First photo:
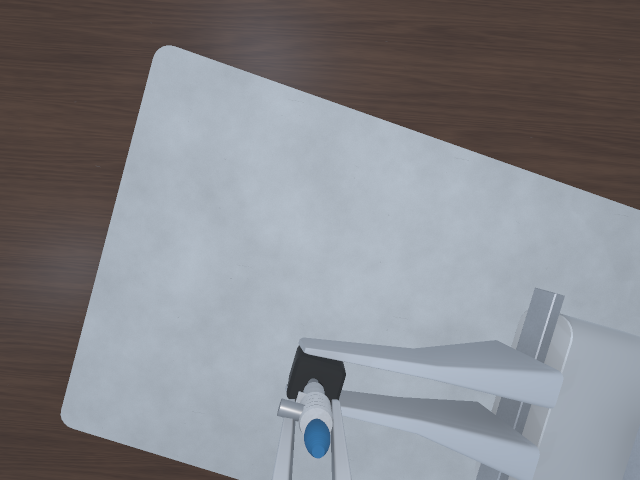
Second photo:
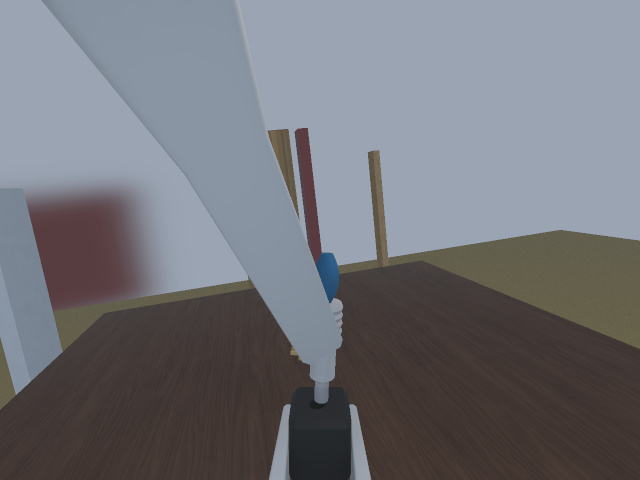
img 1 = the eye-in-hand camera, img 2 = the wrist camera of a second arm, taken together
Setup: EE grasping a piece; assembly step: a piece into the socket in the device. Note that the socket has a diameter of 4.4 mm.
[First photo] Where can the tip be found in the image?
x=313, y=383
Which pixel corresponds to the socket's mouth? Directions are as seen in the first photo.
x=316, y=387
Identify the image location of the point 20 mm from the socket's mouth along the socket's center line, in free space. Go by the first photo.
x=317, y=417
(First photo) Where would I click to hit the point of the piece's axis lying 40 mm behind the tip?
x=318, y=448
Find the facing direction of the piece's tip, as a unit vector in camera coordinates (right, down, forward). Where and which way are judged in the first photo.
[-0.05, 0.00, 1.00]
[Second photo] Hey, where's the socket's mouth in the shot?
x=317, y=403
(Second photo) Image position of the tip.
x=321, y=399
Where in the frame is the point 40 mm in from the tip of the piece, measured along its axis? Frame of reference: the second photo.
x=327, y=258
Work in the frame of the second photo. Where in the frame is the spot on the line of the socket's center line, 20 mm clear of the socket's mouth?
x=316, y=334
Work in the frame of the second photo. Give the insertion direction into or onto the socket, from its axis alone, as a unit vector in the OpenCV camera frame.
[0.00, 0.99, 0.16]
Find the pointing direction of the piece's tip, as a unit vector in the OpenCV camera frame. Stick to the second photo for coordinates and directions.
[-0.04, 0.98, 0.18]
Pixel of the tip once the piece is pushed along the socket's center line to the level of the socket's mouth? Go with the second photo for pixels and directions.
x=321, y=400
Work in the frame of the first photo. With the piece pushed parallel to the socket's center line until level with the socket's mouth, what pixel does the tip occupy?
x=313, y=383
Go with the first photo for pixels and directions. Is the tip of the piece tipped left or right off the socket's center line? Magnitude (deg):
left, 1 degree
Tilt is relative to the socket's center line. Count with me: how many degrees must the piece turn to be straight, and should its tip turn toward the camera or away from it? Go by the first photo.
2 degrees, toward the camera.
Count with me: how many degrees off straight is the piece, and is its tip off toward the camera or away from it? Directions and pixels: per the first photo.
2 degrees, away from the camera.
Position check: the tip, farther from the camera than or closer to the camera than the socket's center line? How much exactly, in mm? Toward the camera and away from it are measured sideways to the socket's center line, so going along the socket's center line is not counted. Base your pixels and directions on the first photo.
closer, 1.5 mm
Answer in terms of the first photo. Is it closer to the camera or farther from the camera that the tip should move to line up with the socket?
farther
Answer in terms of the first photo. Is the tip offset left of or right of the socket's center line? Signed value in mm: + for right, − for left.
-1.1
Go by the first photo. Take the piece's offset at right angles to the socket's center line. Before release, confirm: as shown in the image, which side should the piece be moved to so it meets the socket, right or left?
Right
